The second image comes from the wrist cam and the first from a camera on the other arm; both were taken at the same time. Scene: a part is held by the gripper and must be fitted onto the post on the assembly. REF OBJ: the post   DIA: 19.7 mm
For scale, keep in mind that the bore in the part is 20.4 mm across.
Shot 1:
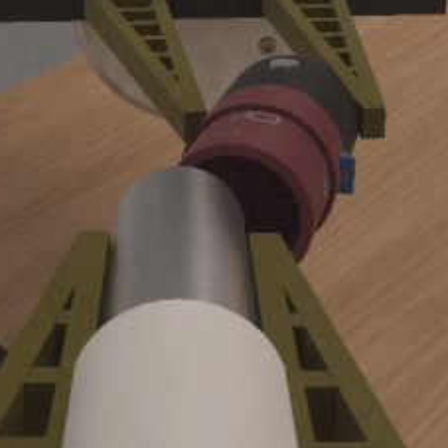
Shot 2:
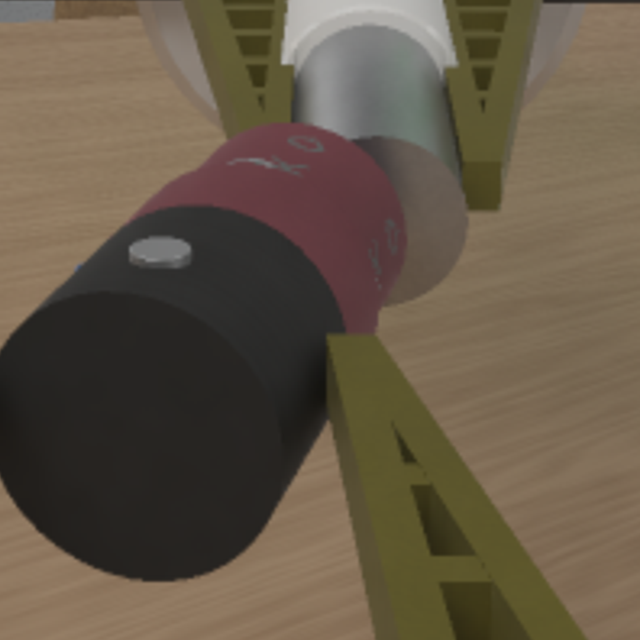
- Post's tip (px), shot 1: (178, 227)
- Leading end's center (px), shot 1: (234, 218)
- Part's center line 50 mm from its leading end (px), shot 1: (287, 124)
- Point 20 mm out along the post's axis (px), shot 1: (178, 180)
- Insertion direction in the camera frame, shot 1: [-0.03, 0.29, -0.95]
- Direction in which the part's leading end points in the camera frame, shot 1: [-0.28, 0.28, -0.92]
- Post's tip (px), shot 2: (376, 222)
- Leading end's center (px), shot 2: (296, 229)
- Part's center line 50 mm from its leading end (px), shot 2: (138, 429)
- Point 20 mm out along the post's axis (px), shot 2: (380, 292)
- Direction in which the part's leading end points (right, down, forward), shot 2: [0.34, -0.31, 0.89]
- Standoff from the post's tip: 3.1 mm
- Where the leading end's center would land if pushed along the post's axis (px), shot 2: (296, 219)
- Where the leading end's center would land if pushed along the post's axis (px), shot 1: (235, 226)

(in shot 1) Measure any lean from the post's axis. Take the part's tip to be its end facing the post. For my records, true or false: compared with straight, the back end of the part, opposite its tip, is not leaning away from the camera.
False

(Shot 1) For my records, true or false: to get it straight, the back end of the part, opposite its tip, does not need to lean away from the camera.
True

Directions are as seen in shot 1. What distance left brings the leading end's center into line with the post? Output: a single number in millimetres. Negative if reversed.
8.6

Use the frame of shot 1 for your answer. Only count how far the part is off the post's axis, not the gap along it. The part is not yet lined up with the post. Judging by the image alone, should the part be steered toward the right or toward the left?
Toward the left

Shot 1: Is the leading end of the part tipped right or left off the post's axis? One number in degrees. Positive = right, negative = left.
-14

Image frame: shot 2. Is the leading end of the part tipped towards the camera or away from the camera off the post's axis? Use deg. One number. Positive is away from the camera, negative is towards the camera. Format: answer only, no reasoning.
0

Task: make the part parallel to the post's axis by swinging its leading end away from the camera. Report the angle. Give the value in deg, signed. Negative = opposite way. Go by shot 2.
0
